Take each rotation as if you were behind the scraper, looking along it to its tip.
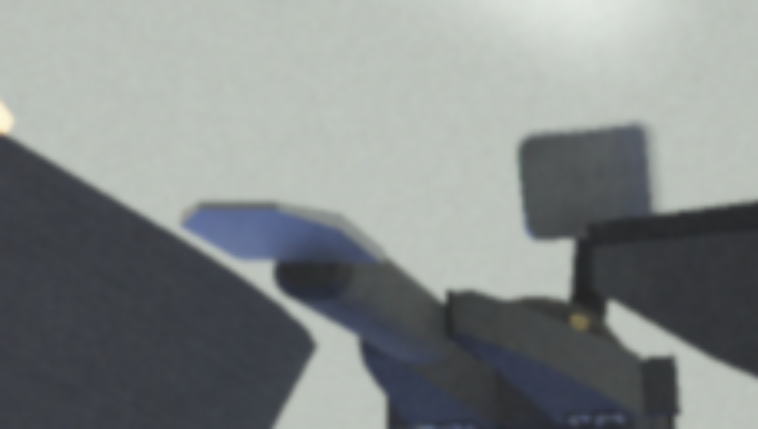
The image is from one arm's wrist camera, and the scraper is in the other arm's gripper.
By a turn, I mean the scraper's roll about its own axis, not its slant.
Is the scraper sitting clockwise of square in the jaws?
no
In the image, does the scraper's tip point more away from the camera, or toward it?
toward
